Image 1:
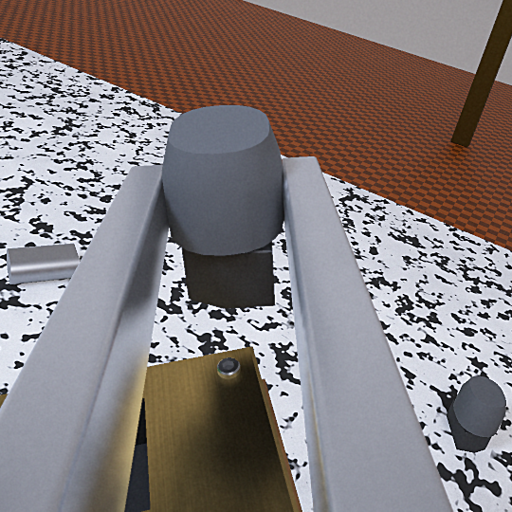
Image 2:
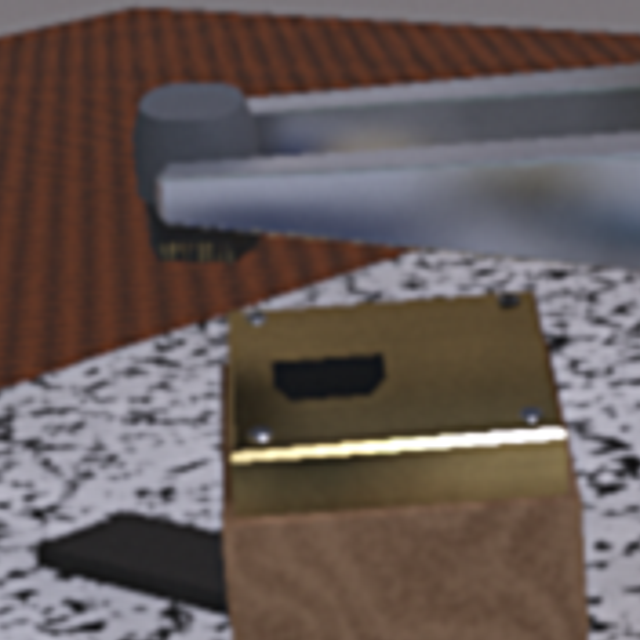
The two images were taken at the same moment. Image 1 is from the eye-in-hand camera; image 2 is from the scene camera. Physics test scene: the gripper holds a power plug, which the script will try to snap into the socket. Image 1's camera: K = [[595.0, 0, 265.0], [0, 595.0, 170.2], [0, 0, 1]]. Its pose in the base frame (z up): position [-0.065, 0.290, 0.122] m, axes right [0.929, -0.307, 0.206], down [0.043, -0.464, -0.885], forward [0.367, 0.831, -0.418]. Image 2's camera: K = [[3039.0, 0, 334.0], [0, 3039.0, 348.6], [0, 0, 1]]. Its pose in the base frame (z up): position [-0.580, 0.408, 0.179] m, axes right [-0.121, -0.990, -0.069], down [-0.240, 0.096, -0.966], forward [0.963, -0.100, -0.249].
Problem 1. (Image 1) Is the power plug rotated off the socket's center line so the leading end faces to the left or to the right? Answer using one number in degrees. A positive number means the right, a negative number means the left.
+0.1
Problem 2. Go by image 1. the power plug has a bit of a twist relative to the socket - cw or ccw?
cw
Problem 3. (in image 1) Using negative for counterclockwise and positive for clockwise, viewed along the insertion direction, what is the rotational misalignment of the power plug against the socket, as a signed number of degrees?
+10.6°
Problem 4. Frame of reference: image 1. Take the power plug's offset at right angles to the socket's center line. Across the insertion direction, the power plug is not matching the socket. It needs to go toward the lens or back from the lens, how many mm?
Toward the lens, 20 mm.
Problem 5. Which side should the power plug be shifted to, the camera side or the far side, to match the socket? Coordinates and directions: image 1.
The camera side, 20 mm.
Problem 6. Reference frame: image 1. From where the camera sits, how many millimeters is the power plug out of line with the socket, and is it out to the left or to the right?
27 mm, to the right
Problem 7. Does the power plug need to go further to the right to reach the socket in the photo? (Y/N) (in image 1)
N
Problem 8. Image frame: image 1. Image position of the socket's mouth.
(98, 459)
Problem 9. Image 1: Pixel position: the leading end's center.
(232, 272)
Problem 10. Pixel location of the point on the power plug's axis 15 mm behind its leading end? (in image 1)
(225, 202)
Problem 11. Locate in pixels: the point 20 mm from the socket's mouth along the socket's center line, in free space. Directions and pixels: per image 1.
(73, 368)
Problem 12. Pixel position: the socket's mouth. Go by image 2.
(329, 377)
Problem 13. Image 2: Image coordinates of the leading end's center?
(204, 244)
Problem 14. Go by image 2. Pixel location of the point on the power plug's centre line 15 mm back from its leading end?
(197, 171)
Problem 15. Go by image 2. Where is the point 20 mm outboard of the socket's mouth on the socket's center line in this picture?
(322, 279)
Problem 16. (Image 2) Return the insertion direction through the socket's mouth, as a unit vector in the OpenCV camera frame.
[0.06, 0.87, 0.49]
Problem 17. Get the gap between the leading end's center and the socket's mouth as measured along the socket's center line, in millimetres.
15
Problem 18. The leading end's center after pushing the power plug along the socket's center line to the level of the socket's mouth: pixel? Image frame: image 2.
(211, 317)
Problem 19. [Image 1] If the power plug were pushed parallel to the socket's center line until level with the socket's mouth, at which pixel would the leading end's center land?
(237, 334)
